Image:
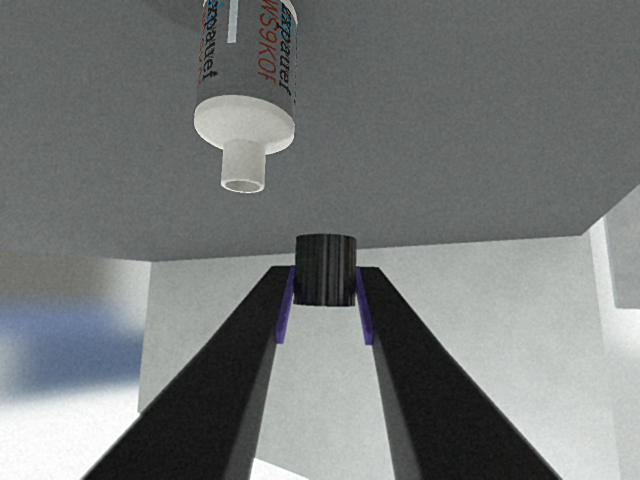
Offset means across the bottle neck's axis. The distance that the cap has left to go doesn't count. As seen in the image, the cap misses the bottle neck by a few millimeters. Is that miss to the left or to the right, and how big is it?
To the right, 29.2 mm
